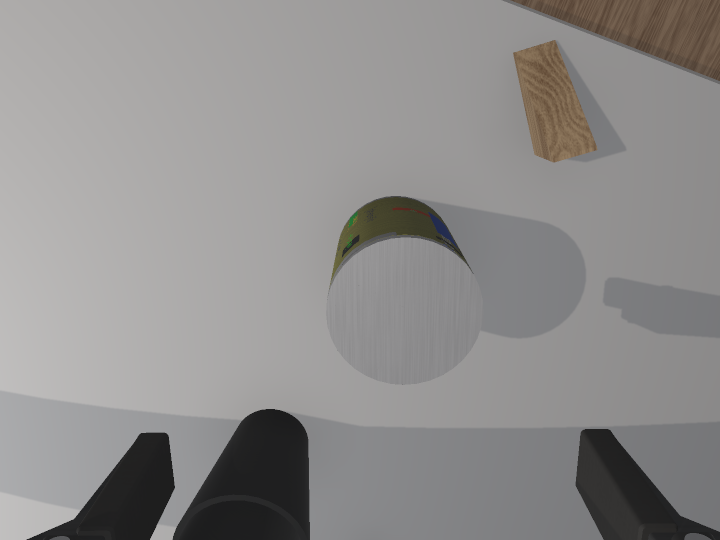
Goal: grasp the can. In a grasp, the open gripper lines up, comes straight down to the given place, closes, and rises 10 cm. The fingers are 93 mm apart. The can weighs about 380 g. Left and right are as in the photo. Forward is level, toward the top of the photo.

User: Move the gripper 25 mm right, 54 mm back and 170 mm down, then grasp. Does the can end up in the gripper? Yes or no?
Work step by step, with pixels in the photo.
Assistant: Open fingertips: (330, 360) and (508, 358)
Their height above the table: 87 mm
Way in: clear.
The fingers overlap it by 23 mm from their tips.
They meet a corner or a slope.
That's too steep for friction to hold.
Answer: No
